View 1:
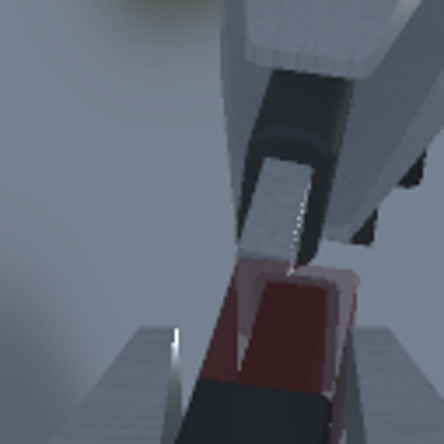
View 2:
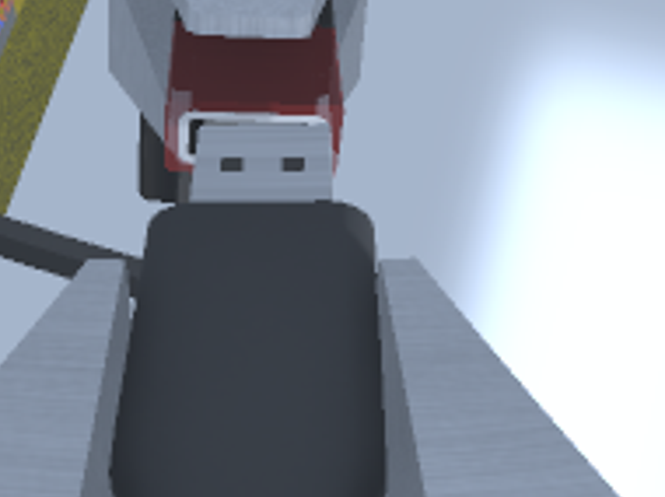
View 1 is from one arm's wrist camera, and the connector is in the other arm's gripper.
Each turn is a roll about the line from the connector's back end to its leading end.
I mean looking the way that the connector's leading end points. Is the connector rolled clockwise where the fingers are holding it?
No
